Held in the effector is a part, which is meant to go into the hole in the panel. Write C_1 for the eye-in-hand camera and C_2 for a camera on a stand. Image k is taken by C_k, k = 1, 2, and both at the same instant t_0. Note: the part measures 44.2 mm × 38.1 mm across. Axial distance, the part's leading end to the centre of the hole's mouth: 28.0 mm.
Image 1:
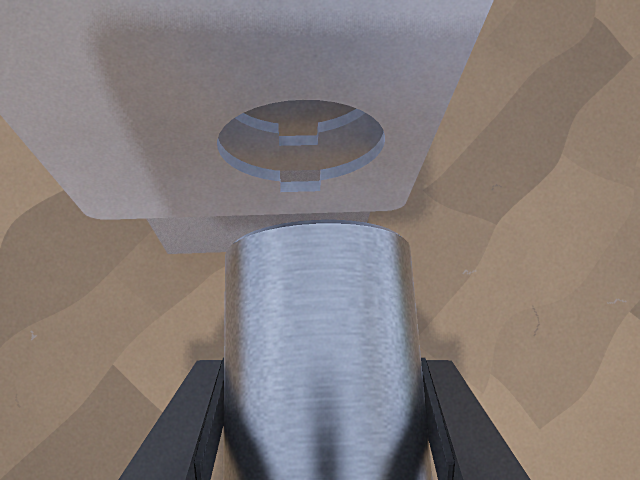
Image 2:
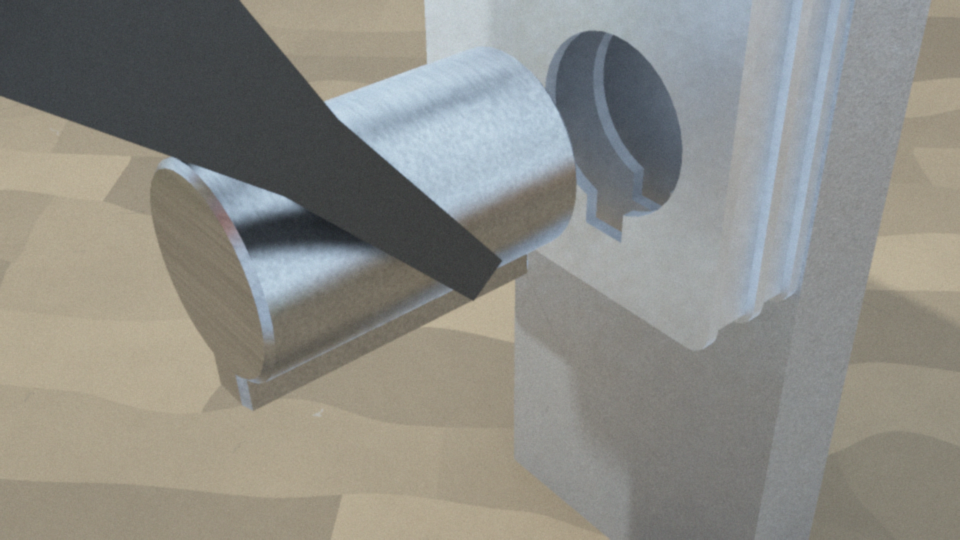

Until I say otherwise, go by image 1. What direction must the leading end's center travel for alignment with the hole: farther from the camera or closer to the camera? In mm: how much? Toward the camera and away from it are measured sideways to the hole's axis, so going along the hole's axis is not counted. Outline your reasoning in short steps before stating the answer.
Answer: Image 1: leading end at (317, 250), hole at (301, 146)
Image 2: leading end at (510, 146), hole at (609, 126)
Let g be the gap along the axis, d the offset away from image 1's camera, and s the offset to the right in image 1
s ≈ 2.4 mm
In image 1 it looks 21.6 mm out along the axis: 0.88 g + 0.48 d = 21.6
In image 2 it looks -3.8 mm across the axis (down is positive): 0.82 d + 0.57 s = -3.8
Solving: g = 28.0 mm, d = -6.3 mm
Answer: Farther, 6.3 mm
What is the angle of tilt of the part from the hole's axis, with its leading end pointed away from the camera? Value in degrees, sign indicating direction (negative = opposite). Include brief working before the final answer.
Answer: Leading end at (317, 250)
30 mm back along its center line: (324, 398)
If it were straight, that would be at (325, 398)
The difference has a component of 0.2 px farther from the camera
At about 0.49 px/mm, that's 0.2 / 0.49 = 0.4 mm
Its rear end leans asin(0.4 / 30) = 1° that way, so its leading end points closer to the camera
Answer: -1
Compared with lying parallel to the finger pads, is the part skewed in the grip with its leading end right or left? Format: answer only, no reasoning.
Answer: Left
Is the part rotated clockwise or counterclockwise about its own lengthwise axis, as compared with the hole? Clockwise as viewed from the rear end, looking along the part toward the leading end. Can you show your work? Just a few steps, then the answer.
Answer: Across its leading end, its midline runs from (232, 254) to (402, 246)
Matched to the hole, that would run from (232, 252) to (401, 248)
So it's rolled about 3° counterclockwise
Answer: Counterclockwise
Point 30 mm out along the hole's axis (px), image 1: (307, 269)
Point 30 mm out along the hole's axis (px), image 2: (495, 175)
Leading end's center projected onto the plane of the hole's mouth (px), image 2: (619, 100)
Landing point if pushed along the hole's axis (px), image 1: (311, 132)
